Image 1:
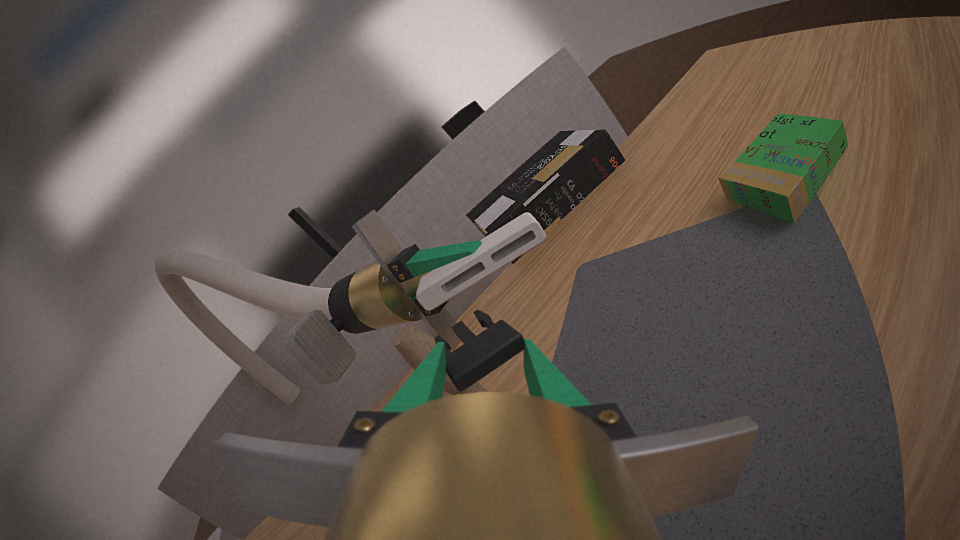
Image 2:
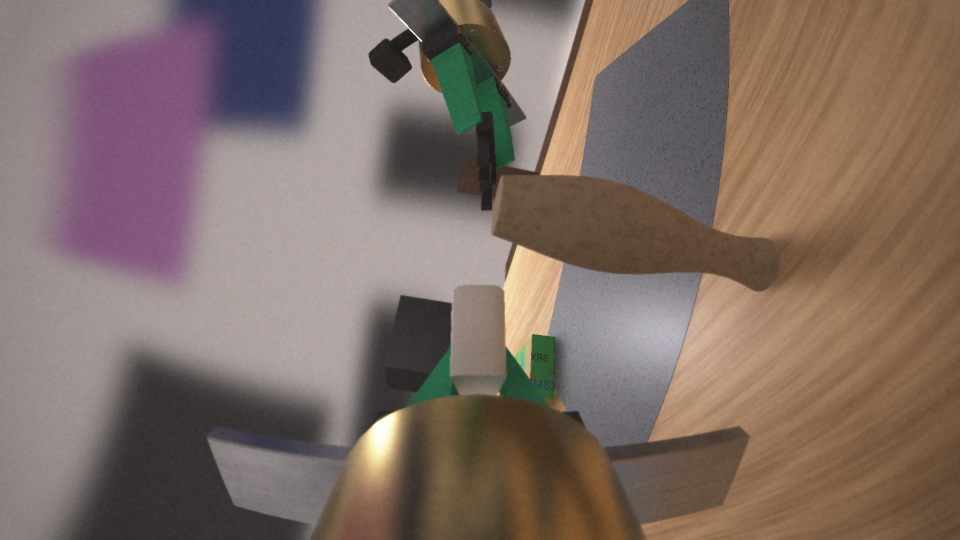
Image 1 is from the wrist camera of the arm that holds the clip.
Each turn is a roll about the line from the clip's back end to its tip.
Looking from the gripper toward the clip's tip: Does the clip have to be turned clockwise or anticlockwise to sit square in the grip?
clockwise

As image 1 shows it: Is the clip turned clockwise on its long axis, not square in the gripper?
no

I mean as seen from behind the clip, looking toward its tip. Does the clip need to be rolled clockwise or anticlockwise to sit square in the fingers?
clockwise
